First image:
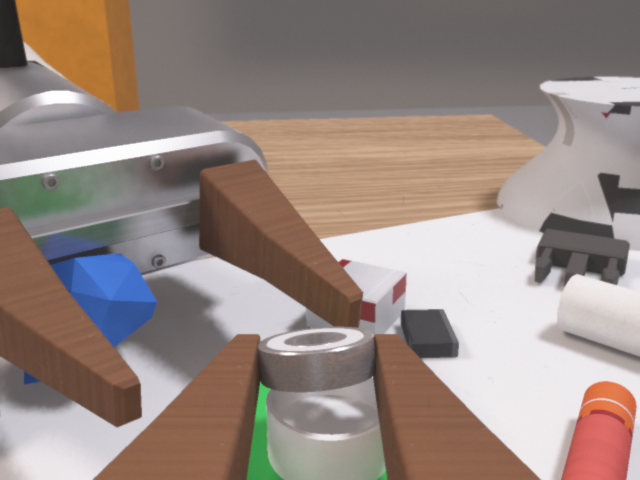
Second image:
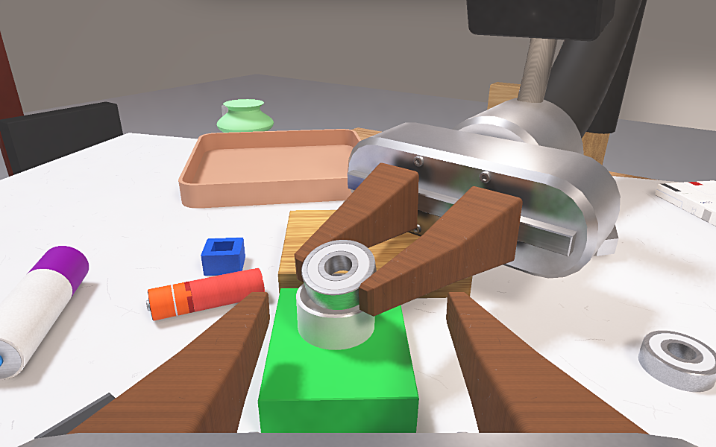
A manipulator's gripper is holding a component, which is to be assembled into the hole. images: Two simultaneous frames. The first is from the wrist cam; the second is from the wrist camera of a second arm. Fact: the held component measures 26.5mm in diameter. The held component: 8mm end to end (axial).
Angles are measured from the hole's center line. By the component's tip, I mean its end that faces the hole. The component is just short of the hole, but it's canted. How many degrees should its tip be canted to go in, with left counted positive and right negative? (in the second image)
+8°
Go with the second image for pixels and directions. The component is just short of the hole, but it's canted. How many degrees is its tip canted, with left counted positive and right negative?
-8°
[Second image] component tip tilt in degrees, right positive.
8
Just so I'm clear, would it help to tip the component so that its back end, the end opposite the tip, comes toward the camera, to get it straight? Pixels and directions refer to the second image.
No
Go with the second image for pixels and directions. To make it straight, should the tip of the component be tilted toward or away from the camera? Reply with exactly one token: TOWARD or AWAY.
TOWARD
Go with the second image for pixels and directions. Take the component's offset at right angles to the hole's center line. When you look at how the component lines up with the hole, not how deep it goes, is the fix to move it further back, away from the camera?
Yes
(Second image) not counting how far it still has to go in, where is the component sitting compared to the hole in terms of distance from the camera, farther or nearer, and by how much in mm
nearer, 1.6 mm
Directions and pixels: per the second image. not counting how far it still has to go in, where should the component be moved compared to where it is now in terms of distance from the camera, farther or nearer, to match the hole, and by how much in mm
farther, 1.6 mm
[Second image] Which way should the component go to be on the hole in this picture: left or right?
left
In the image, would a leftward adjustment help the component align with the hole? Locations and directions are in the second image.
Yes
